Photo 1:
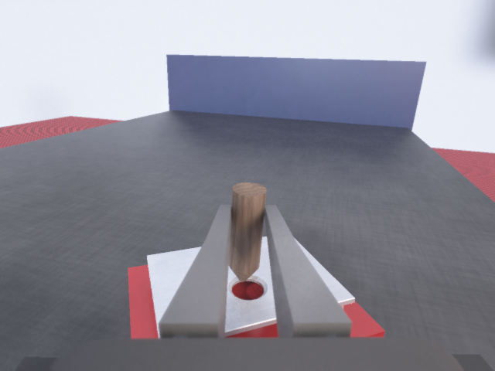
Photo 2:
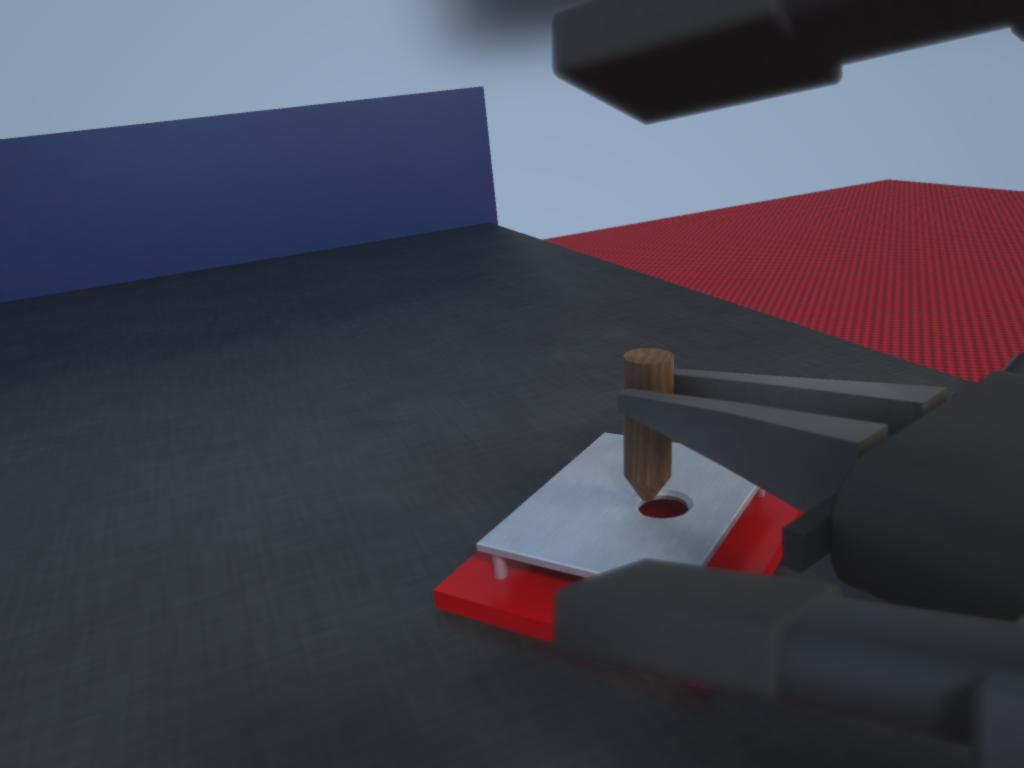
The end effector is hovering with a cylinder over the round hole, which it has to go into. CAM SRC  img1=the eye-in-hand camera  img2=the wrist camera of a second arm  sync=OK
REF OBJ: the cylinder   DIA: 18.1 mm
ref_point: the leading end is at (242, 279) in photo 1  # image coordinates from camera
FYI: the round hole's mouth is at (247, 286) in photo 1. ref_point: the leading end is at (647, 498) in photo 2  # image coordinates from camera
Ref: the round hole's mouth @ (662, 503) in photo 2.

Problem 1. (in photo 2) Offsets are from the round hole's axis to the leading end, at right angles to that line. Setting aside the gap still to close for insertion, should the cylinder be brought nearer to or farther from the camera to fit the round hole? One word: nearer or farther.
nearer
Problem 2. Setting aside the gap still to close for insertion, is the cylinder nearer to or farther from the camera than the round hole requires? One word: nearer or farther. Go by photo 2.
farther
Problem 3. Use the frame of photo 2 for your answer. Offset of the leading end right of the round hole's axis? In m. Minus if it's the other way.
-0.0059
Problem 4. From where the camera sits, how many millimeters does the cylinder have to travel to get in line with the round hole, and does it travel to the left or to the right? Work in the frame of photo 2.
5.9 mm, to the right
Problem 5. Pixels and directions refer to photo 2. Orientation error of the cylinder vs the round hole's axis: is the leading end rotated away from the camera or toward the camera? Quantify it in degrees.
0 deg
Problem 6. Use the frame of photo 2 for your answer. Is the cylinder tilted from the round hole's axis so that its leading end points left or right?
Left
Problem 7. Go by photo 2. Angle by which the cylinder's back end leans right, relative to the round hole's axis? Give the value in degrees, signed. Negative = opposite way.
3
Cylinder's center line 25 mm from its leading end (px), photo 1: (245, 243)
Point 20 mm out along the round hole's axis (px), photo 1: (249, 257)
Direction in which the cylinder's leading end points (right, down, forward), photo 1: [-0.07, 0.92, 0.38]
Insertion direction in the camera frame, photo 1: [-0.04, 0.94, 0.34]
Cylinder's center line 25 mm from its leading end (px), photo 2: (647, 440)
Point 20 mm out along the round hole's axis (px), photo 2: (660, 456)
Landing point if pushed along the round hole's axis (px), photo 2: (647, 501)
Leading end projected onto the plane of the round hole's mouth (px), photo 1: (242, 280)
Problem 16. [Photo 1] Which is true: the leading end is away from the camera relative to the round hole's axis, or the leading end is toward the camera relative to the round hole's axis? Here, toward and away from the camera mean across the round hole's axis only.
Away
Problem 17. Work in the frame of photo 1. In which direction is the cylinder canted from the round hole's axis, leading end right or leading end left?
Left
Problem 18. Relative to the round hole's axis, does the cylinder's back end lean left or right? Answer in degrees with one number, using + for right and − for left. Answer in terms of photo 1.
2
